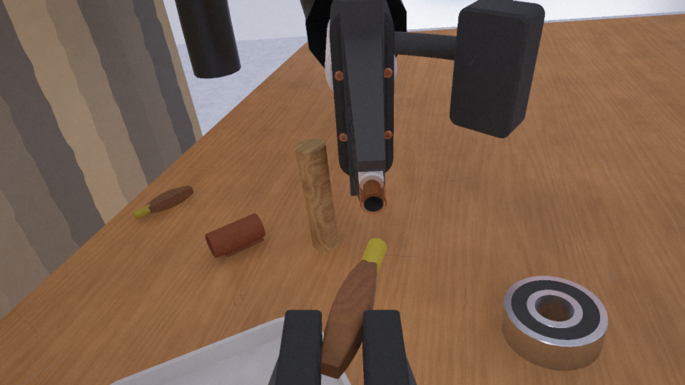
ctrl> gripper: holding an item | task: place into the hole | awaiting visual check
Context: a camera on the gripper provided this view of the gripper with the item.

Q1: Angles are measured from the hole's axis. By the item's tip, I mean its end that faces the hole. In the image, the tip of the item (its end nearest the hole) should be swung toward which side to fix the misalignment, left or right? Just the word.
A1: left
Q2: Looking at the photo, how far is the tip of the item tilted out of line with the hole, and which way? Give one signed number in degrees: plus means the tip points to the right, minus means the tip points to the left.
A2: 19°
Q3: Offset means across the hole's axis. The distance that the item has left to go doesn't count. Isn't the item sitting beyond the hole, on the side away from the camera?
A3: Yes
